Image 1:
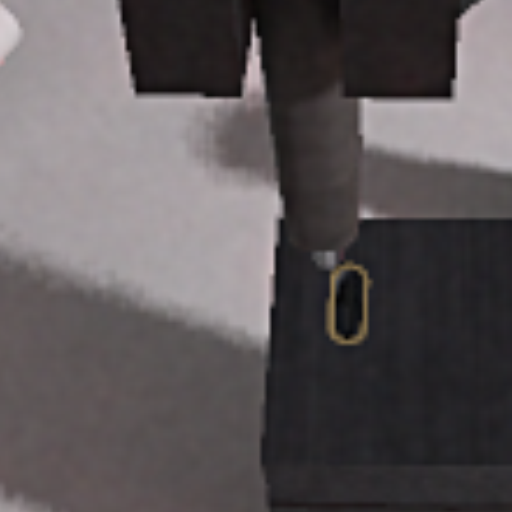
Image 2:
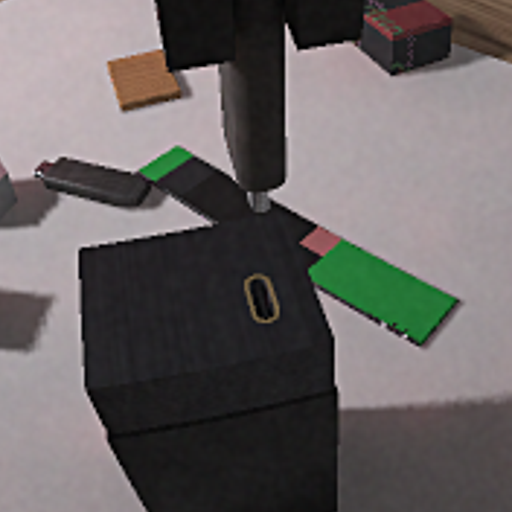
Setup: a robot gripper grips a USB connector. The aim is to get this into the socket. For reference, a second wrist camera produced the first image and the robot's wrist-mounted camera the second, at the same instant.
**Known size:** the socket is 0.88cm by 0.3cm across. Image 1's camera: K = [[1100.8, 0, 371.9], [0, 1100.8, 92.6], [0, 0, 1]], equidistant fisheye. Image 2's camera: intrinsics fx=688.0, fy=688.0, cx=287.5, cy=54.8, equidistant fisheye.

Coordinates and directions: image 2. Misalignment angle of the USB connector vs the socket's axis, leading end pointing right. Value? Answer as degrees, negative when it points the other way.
-2.0
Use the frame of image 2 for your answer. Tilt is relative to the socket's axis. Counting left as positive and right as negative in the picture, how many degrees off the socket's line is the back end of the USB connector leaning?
-2.0°
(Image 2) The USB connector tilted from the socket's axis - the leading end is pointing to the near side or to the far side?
far side
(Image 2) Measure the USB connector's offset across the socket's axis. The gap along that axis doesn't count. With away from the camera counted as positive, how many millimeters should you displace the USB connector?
-2.9 mm
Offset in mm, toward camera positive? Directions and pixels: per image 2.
-2.9 mm
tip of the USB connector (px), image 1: (329, 233)
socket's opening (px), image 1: (348, 303)
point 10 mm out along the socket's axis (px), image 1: (346, 259)
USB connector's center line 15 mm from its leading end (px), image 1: (319, 129)
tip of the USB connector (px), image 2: (255, 192)
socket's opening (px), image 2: (261, 298)
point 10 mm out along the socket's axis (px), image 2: (256, 255)
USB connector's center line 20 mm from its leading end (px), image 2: (250, 79)
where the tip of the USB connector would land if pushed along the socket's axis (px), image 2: (265, 284)
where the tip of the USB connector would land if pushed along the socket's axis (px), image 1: (336, 325)
